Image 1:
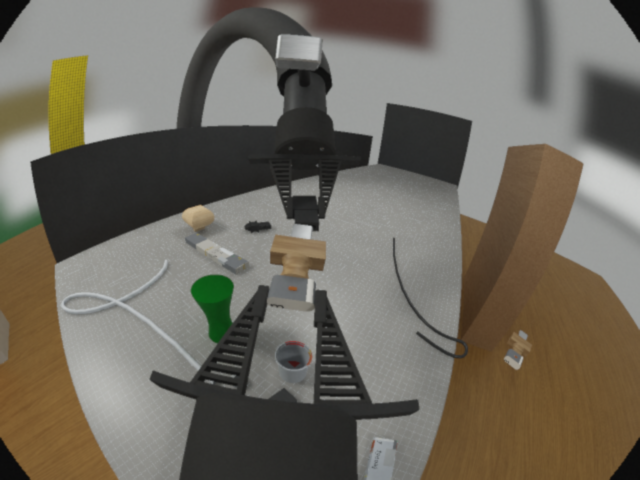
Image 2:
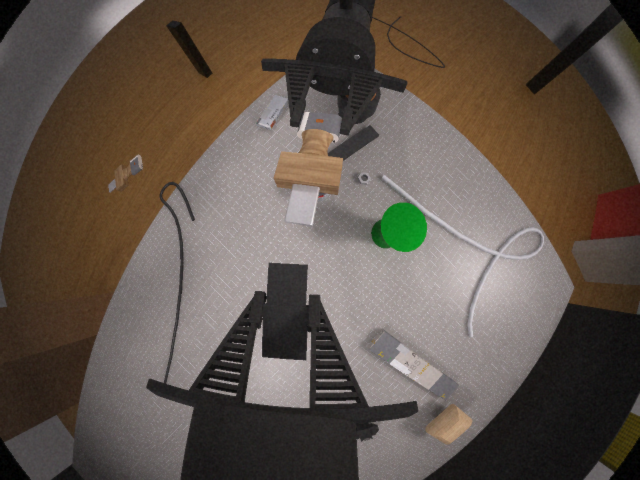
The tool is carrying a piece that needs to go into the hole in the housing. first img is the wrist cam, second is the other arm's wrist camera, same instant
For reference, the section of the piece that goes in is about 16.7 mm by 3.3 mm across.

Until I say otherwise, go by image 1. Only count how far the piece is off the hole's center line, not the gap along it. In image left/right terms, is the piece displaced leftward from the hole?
Yes

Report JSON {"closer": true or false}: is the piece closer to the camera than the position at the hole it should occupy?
{"closer": true}

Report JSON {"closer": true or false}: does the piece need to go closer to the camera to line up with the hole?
{"closer": false}

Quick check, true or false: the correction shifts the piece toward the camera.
False

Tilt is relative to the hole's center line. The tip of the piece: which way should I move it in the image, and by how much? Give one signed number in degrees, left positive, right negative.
8°

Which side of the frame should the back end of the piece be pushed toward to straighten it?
Right
